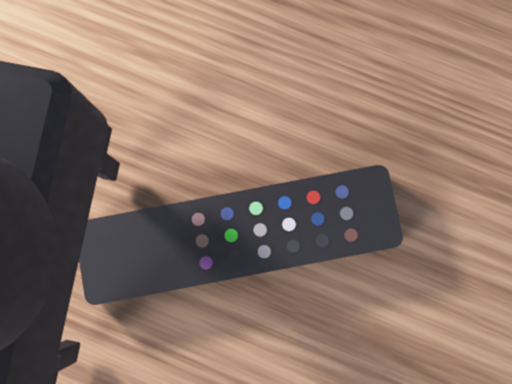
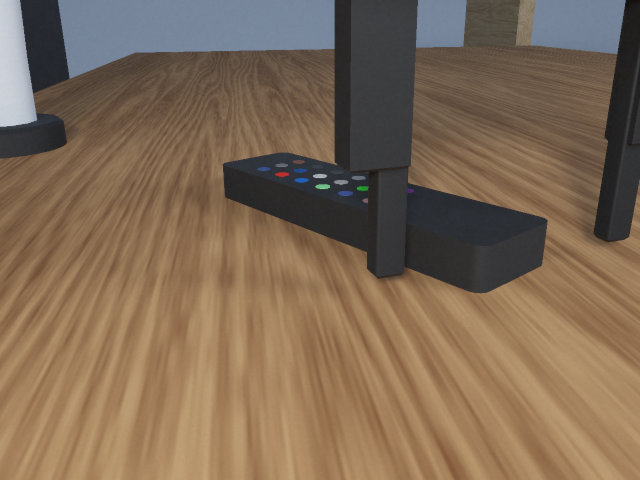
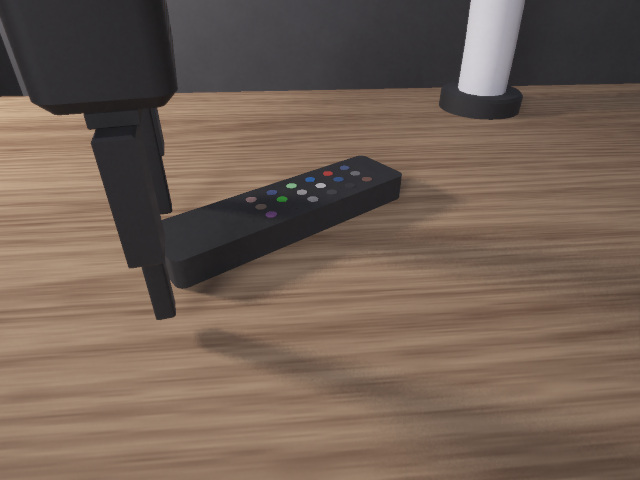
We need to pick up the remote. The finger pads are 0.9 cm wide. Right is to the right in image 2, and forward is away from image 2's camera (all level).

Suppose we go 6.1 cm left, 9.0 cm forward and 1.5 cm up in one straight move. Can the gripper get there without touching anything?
Yes.
